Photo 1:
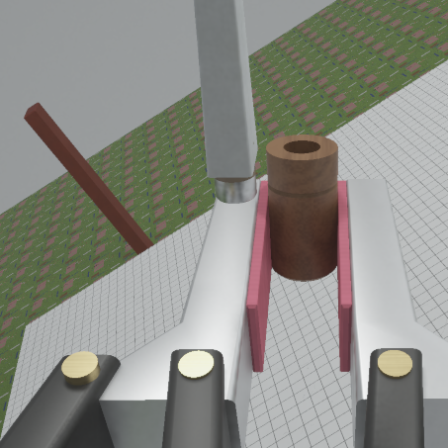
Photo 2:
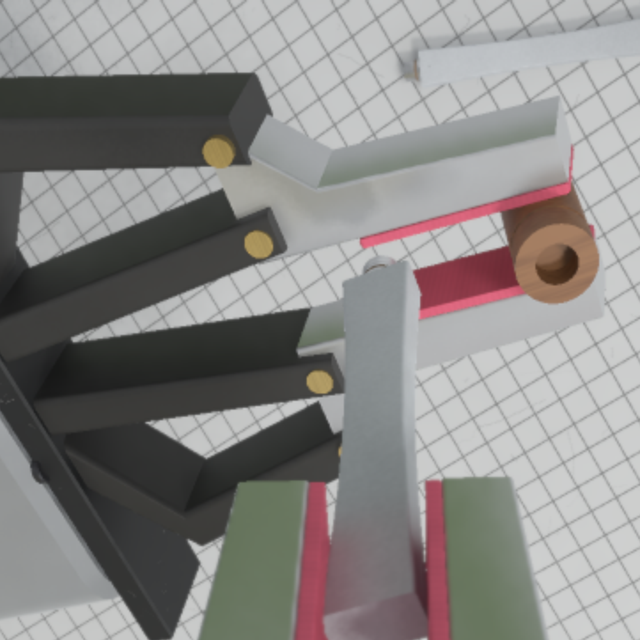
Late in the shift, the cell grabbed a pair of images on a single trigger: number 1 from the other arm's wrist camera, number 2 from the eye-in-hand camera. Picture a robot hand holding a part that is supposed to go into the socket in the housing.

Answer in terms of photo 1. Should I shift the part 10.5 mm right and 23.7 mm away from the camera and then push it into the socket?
Yes. It's already straight, so go ahead.
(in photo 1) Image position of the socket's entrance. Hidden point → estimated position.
(302, 146)
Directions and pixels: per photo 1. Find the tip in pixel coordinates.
(236, 194)
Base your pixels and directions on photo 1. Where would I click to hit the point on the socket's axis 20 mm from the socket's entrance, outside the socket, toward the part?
(299, 27)
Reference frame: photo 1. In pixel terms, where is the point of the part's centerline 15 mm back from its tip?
(227, 91)
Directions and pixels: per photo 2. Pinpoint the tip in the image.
(381, 273)
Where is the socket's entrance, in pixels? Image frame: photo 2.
(557, 264)
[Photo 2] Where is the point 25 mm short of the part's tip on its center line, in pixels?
(380, 357)
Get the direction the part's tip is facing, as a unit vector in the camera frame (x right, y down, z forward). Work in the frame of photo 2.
[-0.01, -0.65, 0.76]
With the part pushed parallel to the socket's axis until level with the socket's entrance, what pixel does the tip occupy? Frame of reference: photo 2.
(381, 267)
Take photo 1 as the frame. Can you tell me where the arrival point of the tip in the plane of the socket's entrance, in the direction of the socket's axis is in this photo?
(237, 208)
